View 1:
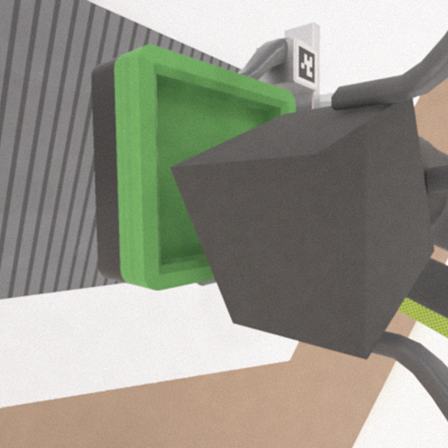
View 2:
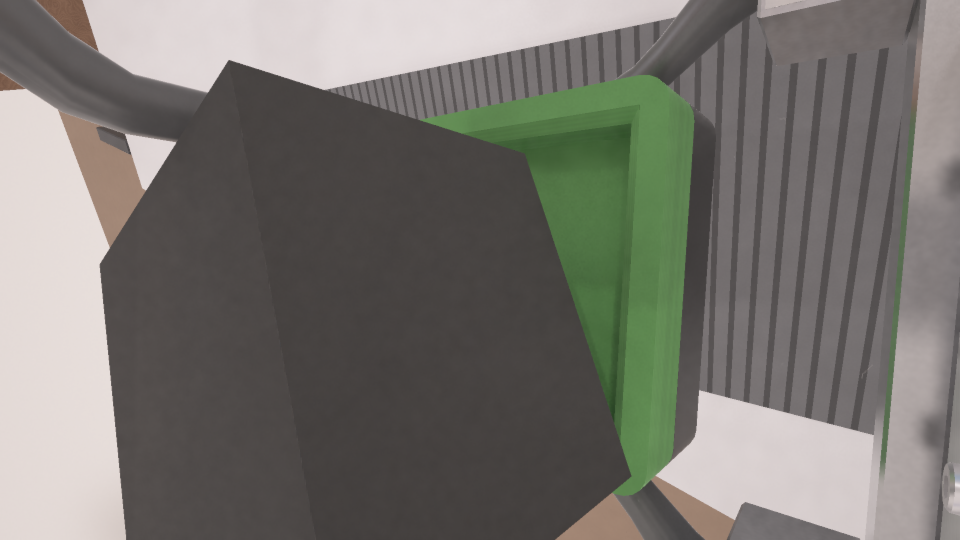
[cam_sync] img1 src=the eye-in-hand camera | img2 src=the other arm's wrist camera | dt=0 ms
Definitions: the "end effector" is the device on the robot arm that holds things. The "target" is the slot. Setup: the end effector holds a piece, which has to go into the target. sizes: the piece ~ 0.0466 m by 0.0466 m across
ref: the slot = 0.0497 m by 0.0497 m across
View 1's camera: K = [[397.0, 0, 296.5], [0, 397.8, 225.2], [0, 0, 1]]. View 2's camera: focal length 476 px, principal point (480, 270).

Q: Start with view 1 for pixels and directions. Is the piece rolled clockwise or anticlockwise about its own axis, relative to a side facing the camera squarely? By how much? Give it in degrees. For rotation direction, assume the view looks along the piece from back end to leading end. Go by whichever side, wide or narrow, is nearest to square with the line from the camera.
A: anticlockwise, 27 degrees
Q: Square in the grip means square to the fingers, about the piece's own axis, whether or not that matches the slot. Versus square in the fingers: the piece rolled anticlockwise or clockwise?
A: anticlockwise
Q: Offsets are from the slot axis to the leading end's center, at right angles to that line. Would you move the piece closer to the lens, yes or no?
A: Yes
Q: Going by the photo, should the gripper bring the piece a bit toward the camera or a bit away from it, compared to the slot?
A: A bit toward the camera, 1.5 mm.
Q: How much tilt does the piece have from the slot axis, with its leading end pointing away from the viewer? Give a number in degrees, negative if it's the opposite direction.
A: 0
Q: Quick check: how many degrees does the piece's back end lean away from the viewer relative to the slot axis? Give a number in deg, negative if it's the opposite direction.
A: 0
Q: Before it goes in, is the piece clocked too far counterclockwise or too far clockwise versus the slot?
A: counterclockwise
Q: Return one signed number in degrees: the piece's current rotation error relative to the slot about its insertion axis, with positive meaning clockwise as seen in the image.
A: -24
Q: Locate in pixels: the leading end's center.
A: (259, 212)
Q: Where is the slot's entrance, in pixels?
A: (233, 175)
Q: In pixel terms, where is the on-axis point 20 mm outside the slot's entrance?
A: (284, 172)
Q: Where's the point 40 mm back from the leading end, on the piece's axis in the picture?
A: (382, 215)
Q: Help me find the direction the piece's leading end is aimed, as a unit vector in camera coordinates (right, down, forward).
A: [-0.79, -0.04, 0.61]
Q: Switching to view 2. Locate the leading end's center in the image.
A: (458, 345)
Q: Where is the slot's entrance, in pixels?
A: (488, 276)
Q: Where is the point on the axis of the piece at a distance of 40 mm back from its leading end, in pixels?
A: (196, 393)
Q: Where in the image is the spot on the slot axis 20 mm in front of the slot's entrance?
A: (404, 278)
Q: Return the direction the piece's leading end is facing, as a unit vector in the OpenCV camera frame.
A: [0.65, 0.00, 0.76]
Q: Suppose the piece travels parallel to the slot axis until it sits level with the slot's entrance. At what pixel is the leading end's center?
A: (492, 338)
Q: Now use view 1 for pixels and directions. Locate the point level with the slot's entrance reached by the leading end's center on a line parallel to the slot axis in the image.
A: (238, 211)
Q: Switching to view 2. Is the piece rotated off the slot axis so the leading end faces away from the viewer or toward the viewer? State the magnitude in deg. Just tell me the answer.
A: 0 degrees
